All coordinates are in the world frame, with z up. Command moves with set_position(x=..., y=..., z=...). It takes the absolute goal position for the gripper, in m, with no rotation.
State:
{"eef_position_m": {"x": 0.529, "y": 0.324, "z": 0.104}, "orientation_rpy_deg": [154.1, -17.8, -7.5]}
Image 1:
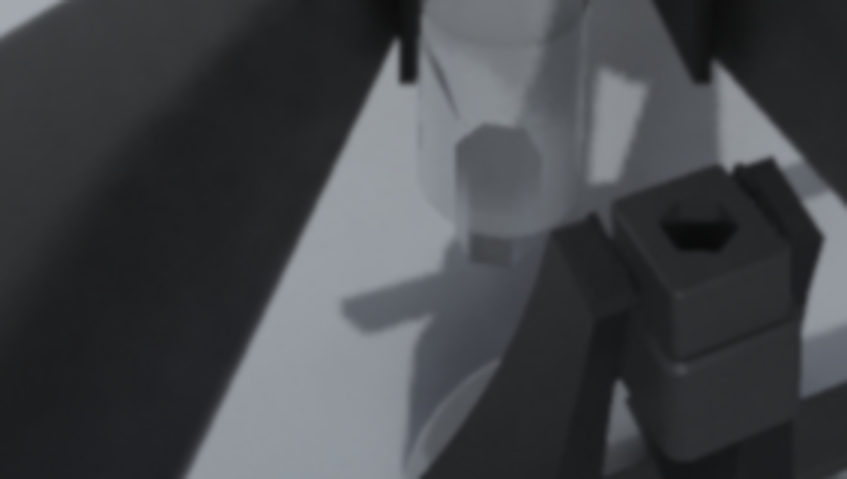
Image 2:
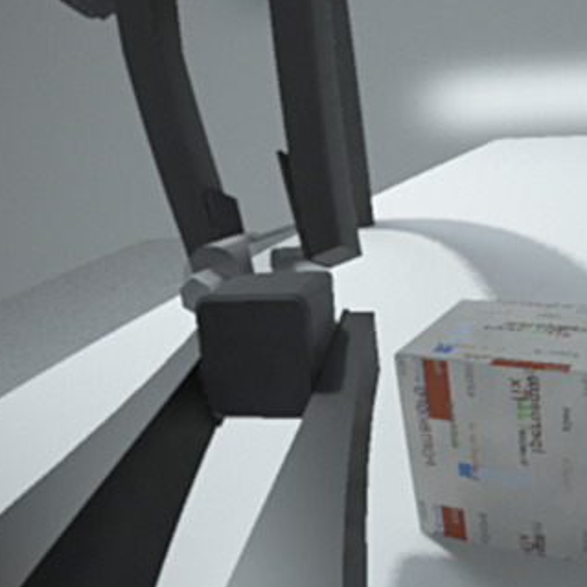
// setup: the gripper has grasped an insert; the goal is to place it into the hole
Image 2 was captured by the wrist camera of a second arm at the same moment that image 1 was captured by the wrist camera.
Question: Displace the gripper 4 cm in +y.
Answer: set_position(x=0.529, y=0.364, z=0.104)
